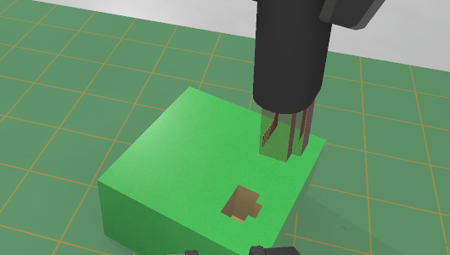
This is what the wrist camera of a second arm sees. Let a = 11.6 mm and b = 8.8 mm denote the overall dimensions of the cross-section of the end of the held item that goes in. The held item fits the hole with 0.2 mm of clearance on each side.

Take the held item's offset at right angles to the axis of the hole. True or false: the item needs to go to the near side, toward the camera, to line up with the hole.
False

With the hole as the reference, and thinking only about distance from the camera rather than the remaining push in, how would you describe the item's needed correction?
Further from the camera

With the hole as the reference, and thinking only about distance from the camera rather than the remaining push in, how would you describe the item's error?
Closer to the camera than the target

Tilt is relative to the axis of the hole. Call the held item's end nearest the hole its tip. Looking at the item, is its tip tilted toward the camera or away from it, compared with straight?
toward

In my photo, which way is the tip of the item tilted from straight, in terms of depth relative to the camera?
Toward the camera

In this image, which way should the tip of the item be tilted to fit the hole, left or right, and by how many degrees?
Left, 7.1 degrees

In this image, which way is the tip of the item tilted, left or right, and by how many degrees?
Right, 7.1 degrees

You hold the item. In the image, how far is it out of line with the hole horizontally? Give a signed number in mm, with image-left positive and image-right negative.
-6 mm

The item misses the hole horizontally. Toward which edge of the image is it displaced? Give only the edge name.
right
